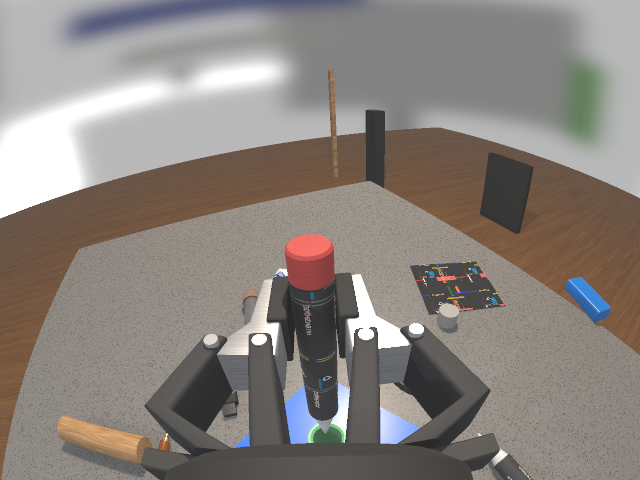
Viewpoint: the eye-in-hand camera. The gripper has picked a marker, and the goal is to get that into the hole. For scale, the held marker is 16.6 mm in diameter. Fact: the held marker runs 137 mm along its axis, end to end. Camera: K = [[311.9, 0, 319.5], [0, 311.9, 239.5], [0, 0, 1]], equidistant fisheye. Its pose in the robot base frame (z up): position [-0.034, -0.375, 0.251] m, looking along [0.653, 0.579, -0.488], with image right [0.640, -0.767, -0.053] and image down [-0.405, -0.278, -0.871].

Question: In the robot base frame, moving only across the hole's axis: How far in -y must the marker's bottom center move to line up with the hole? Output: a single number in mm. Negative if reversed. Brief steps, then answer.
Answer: Move right ≈ 0.9 mm, along [0.69, -0.72, 0.00]
Move away from the camera ≈ -0.1 mm, along [0.72, 0.69, 0.00]
y: 0.9 × -0.72 + -0.1 × 0.69 = -0.7 mm
Final answer: 0.7

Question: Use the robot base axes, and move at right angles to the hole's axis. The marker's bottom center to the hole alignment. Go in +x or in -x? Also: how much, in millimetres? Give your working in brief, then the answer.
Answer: Move right ≈ 0.9 mm, along [0.69, -0.72, 0.00]
Move away from the camera ≈ -0.1 mm, along [0.72, 0.69, 0.00]
x: 0.9 × 0.69 + -0.1 × 0.72 = 0.5 mm
Final answer: +x, 0.5 mm

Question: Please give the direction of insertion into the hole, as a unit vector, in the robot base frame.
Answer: [0.00, 0.00, -1.00]

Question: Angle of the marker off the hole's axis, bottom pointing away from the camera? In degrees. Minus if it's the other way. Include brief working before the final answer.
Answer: Bottom at [325, 432]
50 mm back along its center line: [321, 392]
If it were straight, that would be at [321, 392]
The difference has a component of 0.0 px away from the camera
At about 1.58 px/mm, that's 0.0 / 1.58 = 0.0 mm
Its top leans asin(0.0 / 50) = 0° that way
Final answer: 0

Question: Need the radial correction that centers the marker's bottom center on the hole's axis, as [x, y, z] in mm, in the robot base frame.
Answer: [0.6, -0.7, 0.0]
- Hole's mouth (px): [327, 437]
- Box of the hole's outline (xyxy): [312, 425, 342, 450]
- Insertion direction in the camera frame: [0.05, 0.87, 0.49]
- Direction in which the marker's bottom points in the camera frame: [0.05, 0.87, 0.49]
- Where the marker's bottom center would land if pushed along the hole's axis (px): [326, 437]
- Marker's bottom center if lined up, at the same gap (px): [327, 432]
